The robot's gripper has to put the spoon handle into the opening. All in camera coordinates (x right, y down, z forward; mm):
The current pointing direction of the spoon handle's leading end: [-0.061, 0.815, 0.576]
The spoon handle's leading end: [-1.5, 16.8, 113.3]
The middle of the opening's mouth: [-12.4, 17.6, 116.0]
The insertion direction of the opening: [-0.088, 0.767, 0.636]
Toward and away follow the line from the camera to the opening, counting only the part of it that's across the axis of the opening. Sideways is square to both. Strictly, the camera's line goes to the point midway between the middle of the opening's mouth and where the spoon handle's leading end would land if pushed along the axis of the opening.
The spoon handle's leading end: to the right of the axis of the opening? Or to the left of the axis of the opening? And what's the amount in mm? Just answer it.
10.6 mm right

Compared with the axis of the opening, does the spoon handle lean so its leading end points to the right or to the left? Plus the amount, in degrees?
1.6° right

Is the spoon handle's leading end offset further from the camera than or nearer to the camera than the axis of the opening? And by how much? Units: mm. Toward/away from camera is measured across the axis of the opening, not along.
1.5 mm nearer

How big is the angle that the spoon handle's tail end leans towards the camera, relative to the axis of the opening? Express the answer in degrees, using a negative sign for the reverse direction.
-4.4
